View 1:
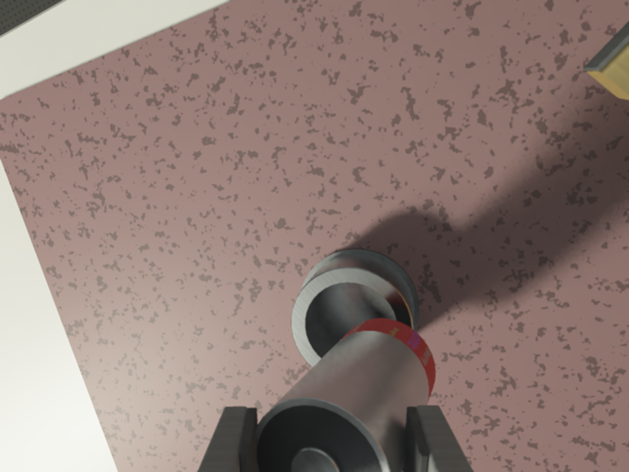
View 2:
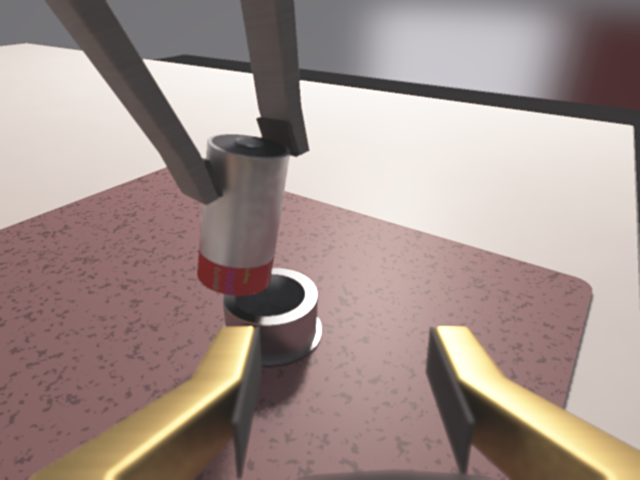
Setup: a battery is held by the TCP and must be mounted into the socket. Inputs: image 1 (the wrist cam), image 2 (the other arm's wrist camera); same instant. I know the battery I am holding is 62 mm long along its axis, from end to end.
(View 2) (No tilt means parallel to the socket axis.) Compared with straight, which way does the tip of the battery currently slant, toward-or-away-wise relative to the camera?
Toward the camera

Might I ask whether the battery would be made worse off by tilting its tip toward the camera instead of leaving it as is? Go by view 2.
Yes

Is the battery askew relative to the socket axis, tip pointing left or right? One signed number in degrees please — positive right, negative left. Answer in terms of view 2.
-10

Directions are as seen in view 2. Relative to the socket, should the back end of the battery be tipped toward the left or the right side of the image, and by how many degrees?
Toward the left side, 10 degrees
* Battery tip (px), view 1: [385, 366]
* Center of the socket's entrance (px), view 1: [350, 327]
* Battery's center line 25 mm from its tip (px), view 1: [364, 398]
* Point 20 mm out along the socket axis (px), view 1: [341, 350]
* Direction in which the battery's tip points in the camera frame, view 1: [0.38, -0.13, 0.92]
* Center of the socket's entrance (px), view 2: [270, 293]
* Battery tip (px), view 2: [234, 276]
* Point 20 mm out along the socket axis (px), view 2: [268, 257]
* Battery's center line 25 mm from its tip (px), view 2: [240, 226]
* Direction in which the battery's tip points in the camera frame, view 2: [-0.18, 0.89, 0.43]
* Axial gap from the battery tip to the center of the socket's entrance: 11.7 mm
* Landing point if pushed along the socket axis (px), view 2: [236, 296]
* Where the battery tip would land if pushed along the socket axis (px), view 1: [388, 351]

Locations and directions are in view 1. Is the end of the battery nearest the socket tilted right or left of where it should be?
right

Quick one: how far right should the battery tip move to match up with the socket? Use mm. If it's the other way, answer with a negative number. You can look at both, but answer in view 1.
-15.2

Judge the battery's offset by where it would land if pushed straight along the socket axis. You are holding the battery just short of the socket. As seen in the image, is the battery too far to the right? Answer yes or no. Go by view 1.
Yes
